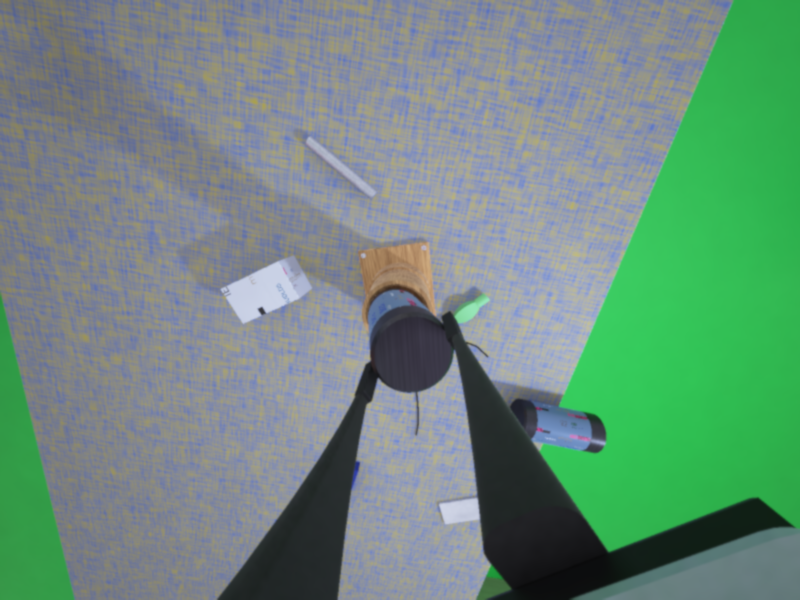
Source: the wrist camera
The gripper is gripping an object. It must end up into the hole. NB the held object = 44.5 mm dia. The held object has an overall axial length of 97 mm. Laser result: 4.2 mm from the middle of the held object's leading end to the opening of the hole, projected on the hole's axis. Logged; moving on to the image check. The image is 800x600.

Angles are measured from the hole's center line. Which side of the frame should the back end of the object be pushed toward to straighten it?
Left

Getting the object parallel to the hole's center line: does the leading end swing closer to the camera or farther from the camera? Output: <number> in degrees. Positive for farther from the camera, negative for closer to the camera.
-8.3

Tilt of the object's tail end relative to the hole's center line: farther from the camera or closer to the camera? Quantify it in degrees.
closer, 8.3°

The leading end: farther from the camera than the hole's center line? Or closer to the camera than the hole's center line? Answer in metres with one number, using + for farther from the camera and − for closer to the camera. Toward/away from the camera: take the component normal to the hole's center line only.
-0.0025

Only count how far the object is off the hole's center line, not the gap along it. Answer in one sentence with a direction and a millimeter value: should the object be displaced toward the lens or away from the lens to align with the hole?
It should be displaced 2.5 mm away from the lens.
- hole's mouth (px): (397, 314)
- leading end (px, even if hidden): (394, 313)
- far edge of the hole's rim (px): (393, 341)
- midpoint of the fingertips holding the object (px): (409, 343)
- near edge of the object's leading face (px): (397, 290)
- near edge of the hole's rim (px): (401, 286)
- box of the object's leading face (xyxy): [370, 289, 417, 336]
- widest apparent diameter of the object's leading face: 48 px
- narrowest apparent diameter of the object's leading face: 46 px
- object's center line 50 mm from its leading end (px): (401, 329)
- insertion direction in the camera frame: [0.03, -0.30, 0.95]
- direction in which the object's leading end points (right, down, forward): [-0.12, -0.17, 0.98]
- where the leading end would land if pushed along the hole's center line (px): (394, 311)
